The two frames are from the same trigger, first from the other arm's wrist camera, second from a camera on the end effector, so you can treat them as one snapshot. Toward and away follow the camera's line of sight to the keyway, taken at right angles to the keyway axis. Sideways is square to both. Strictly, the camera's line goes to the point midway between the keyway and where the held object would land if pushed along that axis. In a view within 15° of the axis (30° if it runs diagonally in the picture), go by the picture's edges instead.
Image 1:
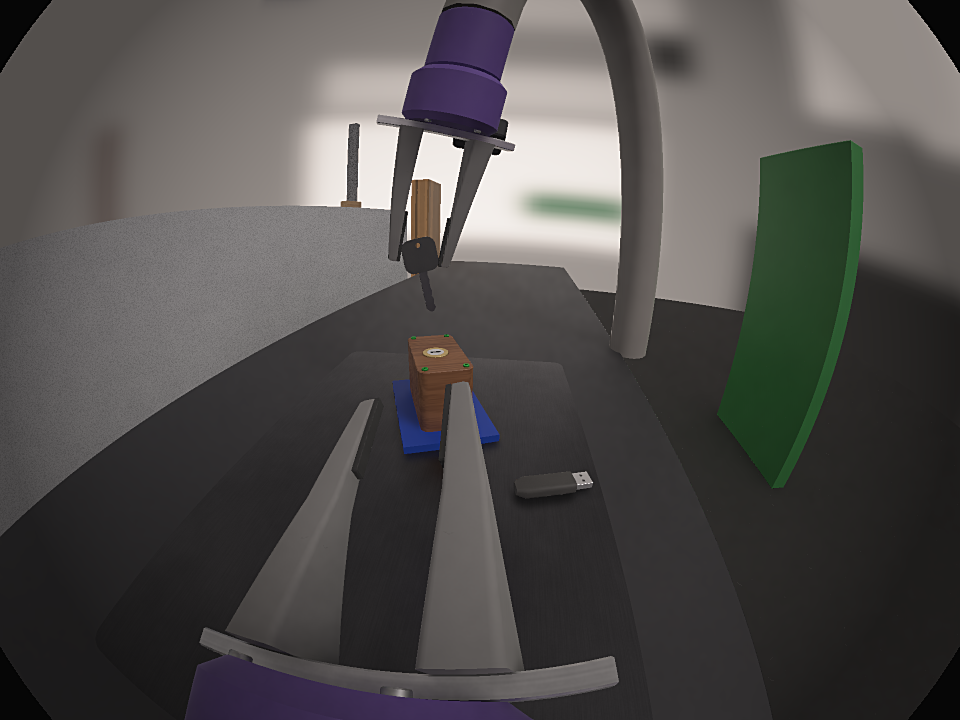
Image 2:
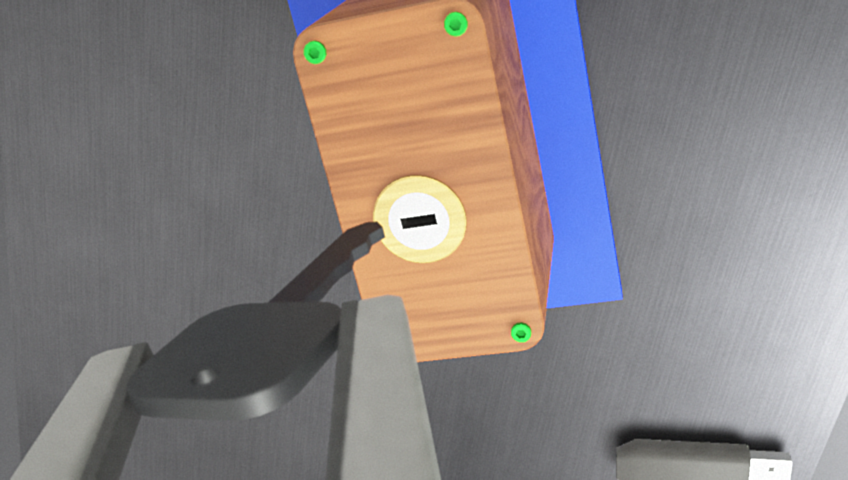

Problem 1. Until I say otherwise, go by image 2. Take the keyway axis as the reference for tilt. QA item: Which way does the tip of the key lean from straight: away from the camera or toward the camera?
The tip leans 7° toward the camera.
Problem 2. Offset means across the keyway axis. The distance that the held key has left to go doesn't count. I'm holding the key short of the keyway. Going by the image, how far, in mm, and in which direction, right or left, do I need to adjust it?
8 mm, right
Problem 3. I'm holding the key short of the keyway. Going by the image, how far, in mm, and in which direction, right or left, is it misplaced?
8 mm, left
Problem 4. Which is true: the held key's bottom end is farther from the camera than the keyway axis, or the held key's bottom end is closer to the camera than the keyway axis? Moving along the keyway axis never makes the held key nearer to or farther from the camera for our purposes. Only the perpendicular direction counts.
closer
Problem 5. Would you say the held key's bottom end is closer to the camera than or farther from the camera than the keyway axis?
closer
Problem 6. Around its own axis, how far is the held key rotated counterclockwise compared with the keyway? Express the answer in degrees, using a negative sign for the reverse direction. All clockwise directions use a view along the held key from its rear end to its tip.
0
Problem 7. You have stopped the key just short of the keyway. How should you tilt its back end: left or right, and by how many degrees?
Right, 10°
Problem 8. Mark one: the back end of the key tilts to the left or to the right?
left
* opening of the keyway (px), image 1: (435, 351)
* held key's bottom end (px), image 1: (432, 311)
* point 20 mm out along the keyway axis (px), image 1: (435, 328)
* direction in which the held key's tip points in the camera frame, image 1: [0.17, 0.90, 0.41]
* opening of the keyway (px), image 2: (418, 221)
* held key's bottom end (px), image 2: (373, 226)
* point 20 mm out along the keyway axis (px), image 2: (401, 260)
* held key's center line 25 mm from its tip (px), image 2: (310, 288)
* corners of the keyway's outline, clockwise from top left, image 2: (399, 218), (435, 212), (438, 224), (402, 229)
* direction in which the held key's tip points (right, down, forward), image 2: [0.37, -0.42, 0.83]
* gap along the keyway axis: 31 mm
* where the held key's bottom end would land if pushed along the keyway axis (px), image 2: (405, 170)
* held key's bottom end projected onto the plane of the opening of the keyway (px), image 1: (432, 346)
